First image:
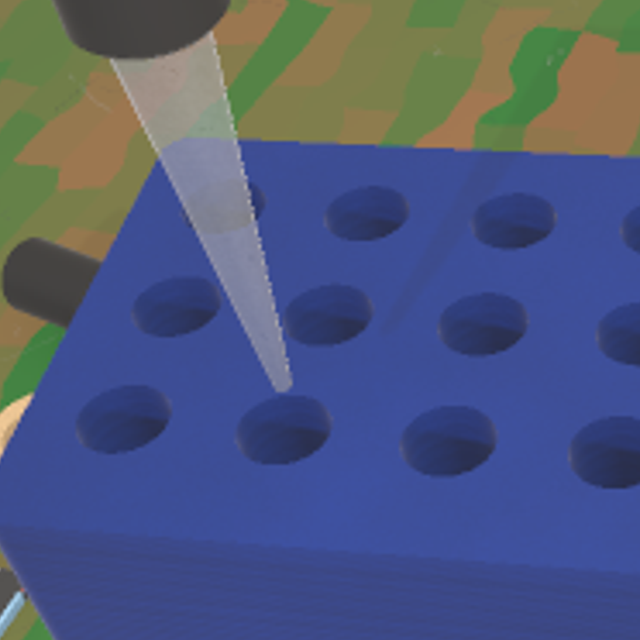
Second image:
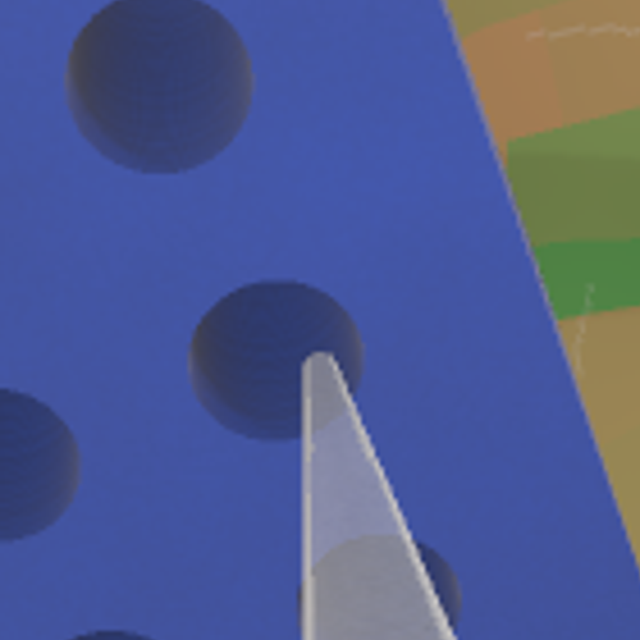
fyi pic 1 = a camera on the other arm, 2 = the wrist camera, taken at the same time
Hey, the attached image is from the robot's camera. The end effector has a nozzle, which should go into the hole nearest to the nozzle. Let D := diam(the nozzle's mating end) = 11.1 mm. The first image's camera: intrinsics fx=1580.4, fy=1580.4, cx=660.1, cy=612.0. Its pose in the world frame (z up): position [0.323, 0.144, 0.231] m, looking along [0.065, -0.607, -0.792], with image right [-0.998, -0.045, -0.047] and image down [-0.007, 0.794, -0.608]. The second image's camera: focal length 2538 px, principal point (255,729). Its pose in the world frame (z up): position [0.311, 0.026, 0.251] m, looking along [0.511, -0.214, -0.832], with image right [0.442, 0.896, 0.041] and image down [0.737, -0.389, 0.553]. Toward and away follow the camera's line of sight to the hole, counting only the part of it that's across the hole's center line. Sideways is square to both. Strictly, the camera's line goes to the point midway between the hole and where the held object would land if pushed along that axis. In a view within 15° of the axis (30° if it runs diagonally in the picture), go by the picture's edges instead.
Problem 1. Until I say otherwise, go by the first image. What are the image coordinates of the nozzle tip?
(283,385)

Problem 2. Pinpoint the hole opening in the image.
(283,429)

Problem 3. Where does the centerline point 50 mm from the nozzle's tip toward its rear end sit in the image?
(158,36)

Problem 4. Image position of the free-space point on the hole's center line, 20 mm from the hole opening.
(245,317)

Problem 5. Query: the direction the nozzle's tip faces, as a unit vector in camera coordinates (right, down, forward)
[0.06, 0.59, 0.81]

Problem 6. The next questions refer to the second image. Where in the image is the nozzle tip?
(320,367)

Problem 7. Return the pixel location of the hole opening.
(276,362)

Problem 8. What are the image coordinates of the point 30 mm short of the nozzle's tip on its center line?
(365,589)

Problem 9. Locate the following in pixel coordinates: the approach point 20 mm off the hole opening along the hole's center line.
(290,490)

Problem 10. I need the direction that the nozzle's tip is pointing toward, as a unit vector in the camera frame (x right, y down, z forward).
[-0.07, -0.55, 0.83]

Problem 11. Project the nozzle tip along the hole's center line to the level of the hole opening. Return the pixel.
(309,292)

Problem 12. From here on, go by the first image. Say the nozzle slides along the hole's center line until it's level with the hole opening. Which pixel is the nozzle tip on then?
(306,454)

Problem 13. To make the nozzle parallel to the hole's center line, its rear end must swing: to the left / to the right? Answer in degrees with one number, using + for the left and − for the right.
-1

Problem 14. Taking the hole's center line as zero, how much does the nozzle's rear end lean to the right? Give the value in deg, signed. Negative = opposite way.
-1

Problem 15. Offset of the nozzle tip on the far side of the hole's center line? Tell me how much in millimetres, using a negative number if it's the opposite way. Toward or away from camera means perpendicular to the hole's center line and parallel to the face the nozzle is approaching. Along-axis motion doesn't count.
-5.8

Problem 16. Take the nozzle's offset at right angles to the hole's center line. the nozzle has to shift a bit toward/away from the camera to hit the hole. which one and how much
away, 5.8 mm

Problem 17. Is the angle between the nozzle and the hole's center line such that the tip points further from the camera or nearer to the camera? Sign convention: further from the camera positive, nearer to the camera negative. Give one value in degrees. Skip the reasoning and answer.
1

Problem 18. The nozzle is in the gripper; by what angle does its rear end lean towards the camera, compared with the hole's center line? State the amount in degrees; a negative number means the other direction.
1
